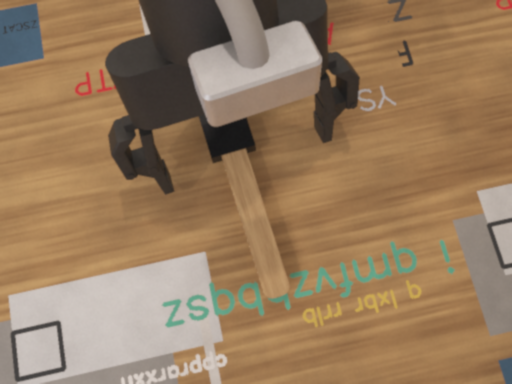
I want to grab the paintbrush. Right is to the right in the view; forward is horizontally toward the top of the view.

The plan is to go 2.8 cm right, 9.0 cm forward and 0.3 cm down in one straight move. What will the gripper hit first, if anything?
The paintbrush
